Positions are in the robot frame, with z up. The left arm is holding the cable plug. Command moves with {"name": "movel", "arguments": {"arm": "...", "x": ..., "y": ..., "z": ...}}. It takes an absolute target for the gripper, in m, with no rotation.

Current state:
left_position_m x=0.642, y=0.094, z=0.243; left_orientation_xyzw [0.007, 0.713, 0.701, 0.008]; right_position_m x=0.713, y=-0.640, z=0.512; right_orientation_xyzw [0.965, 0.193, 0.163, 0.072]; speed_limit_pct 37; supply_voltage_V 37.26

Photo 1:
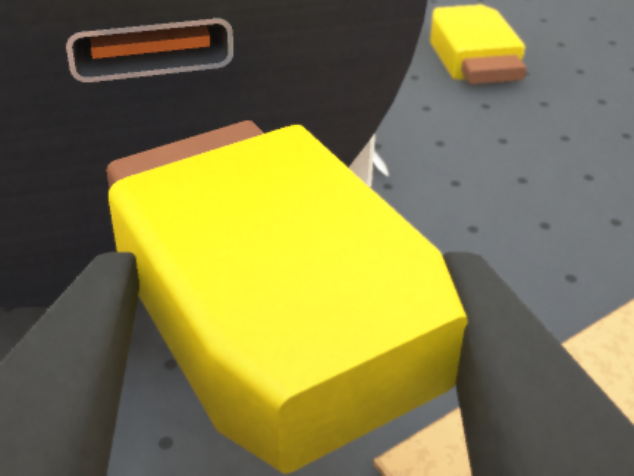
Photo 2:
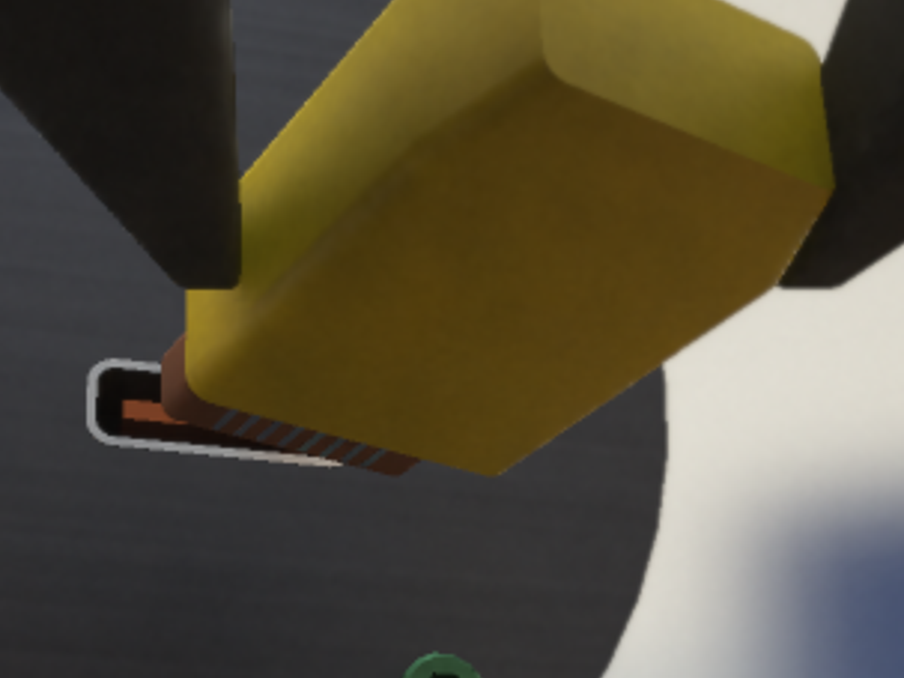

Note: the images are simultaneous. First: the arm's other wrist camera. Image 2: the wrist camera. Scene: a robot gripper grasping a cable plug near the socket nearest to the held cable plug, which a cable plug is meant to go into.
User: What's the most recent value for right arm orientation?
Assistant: [0.965, 0.193, 0.163, 0.072]
